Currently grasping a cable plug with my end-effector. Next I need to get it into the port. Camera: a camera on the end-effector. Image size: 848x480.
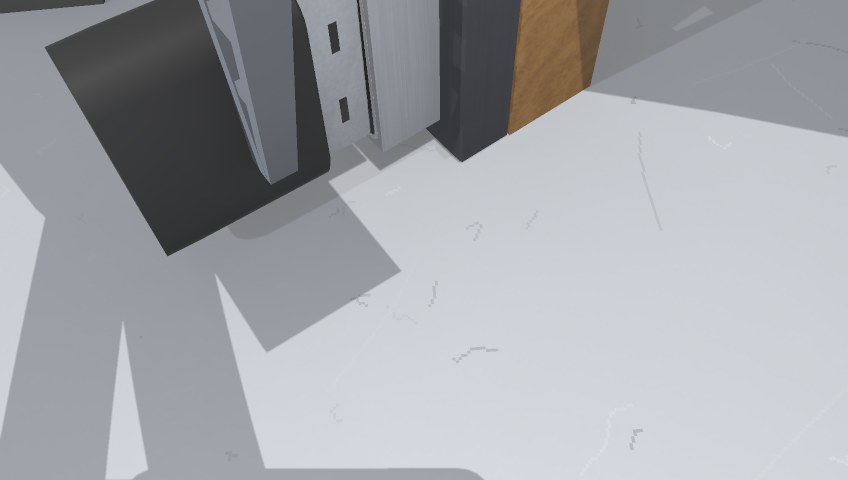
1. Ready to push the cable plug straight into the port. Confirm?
Yes. It's lined up and straight, so guide it straight in.
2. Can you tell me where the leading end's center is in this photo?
[351, 50]
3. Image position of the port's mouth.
[352, 49]
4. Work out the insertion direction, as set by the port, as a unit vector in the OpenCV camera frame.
[0.80, -0.51, 0.33]
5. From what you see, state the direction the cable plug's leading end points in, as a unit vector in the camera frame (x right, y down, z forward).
[0.82, -0.49, 0.31]
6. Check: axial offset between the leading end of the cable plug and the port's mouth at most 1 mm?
yes
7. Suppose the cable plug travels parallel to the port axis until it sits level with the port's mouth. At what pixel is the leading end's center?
[353, 49]
